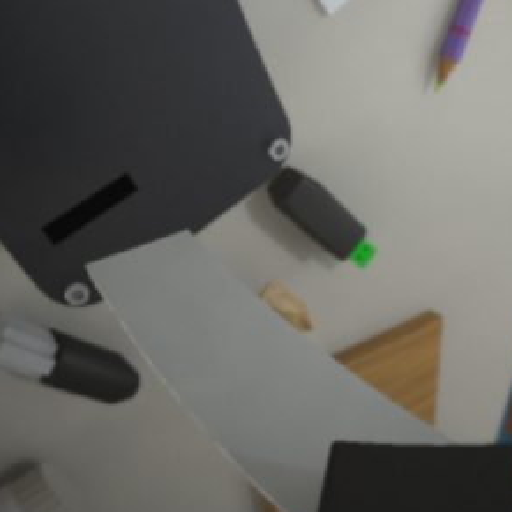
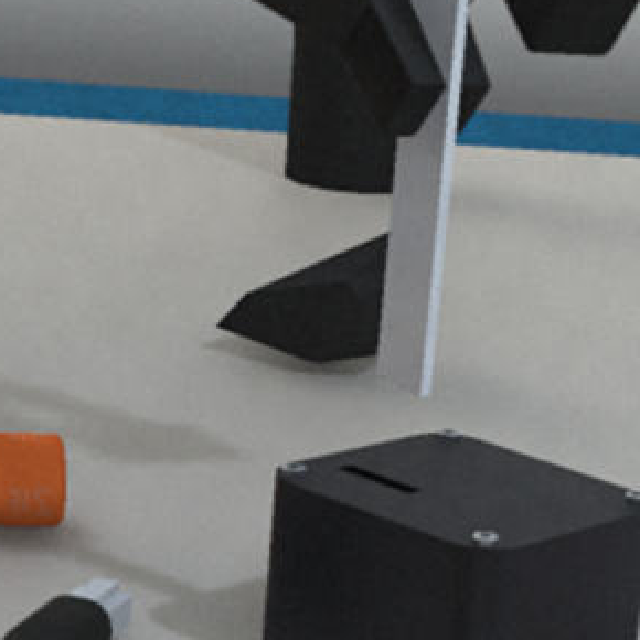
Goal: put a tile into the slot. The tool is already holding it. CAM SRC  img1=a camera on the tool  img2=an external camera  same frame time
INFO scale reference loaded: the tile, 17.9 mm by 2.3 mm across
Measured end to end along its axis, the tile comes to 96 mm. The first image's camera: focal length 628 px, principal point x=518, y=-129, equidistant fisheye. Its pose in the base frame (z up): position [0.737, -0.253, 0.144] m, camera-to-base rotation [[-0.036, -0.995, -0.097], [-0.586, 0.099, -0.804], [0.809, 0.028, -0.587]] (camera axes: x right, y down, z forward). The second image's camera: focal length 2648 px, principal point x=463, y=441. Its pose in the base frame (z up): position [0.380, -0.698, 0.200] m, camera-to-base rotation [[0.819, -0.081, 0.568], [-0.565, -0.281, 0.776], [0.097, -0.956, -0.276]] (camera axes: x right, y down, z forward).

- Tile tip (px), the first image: x=138, y=252
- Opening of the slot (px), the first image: x=90, y=209
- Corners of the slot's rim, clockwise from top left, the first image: x=40, y=228, x=127, y=171, x=138, y=189, x=54, y=246
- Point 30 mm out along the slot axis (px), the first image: x=158, y=302
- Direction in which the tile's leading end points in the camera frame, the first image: [-0.81, -0.03, 0.59]
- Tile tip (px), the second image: x=402, y=385
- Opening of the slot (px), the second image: x=379, y=479
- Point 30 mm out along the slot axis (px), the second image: x=392, y=338
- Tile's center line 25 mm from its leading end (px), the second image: x=414, y=265
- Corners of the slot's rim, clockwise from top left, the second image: x=336, y=468, x=351, y=464, x=422, y=490, x=408, y=493
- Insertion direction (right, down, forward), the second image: [-0.10, 0.96, 0.28]
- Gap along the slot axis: 20.4 mm
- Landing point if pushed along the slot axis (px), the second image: x=393, y=481
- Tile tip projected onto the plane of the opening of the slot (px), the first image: x=96, y=195

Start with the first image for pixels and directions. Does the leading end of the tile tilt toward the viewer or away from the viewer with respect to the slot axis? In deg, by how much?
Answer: 0°

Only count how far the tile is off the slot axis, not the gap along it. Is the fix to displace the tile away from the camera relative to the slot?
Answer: Yes

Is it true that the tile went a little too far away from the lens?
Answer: No

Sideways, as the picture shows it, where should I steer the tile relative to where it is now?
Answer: Further left

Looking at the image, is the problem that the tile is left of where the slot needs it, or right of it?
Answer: It's right of it.

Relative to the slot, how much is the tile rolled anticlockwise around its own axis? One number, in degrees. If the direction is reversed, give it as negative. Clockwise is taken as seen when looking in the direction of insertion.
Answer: -18

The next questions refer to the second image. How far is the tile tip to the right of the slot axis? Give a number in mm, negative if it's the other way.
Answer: 3.0

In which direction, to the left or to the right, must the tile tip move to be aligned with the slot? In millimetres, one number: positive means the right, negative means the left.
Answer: -3.0
